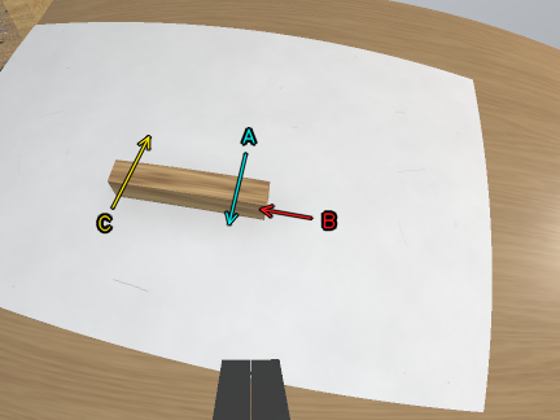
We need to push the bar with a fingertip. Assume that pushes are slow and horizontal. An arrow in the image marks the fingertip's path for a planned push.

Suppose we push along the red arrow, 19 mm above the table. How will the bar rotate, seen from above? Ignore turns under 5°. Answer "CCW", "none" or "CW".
none
